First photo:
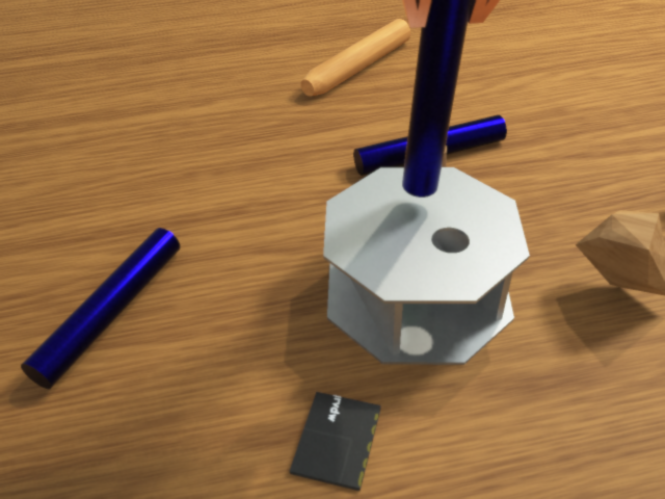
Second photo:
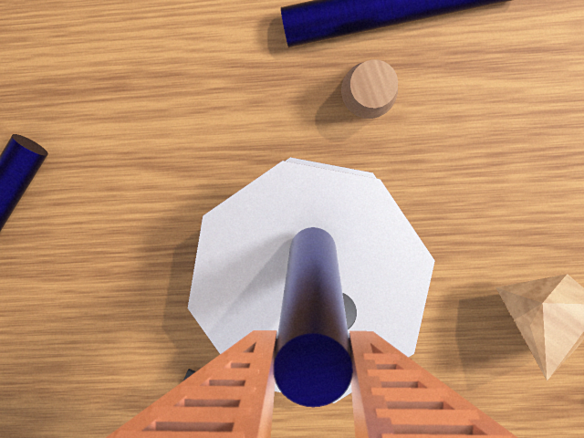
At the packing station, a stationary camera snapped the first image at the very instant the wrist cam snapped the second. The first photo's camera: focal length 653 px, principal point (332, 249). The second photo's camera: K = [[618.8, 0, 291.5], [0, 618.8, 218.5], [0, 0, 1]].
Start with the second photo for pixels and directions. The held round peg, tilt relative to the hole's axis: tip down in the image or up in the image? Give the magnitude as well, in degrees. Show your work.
Tip at (313, 249)
50 mm back along its center line: (313, 308)
If it were straight, that would be at (305, 290)
The difference has a component of 18.5 px down in the image
At about 4.42 px/mm, that's 18.5 / 4.42 = 4.2 mm
Its back end leans asin(4.2 / 50) = 5° that way, so its tip points up in the image
So: 5 degrees up
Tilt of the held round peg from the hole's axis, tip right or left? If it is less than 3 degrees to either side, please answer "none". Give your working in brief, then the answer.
Tip at (313, 249)
50 mm back along its center line: (313, 308)
If it were straight, that would be at (305, 290)
The difference has a component of 7.5 px right
At about 4.54 px/mm, that's 7.5 / 4.54 = 1.7 mm
Its back end leans asin(1.7 / 50) = 2° that way, so its tip points left
So: none
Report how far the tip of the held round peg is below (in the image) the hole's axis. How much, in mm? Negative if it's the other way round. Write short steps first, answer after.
Tip at (313, 249), hole at (334, 312)
Gap along the axis ≈ 9.8 mm
Pushed straight in, it lands at (314, 244)
Its miss has a component of 68.1 px up in the image
Scale that way ≈ 3.09 px/mm
Offset = 68.1 / 3.09 = 22.0 mm
So: -22.0
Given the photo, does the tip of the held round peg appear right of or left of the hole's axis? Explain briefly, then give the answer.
Tip at (313, 249), hole at (334, 312)
Gap along the axis ≈ 9.8 mm
Pushed straight in, it lands at (314, 244)
Its miss has a component of 21.1 px left
Scale that way ≈ 3.16 px/mm
Offset = 21.1 / 3.16 = 6.7 mm
So: left
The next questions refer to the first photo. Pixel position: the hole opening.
(450, 240)
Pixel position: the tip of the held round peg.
(419, 184)
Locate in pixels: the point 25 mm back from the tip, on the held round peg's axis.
(427, 133)
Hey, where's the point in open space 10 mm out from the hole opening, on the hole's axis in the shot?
(453, 219)
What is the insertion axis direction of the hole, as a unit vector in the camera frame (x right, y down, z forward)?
[0.03, 0.72, 0.69]
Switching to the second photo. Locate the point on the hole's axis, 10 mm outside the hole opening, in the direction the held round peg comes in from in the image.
(334, 321)
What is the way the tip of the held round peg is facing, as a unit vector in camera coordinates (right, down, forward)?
[0.03, -0.21, 0.98]
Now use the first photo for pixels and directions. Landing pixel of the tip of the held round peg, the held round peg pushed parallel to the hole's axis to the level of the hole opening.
(418, 204)
